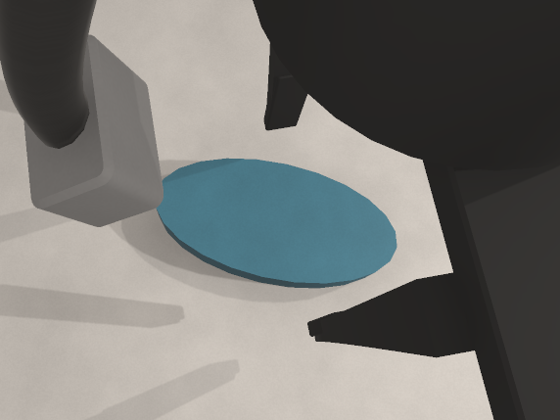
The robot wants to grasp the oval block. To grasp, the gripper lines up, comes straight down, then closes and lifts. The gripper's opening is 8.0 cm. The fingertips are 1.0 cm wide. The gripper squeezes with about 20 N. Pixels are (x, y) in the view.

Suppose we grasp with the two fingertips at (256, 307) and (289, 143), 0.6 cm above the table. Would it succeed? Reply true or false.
true
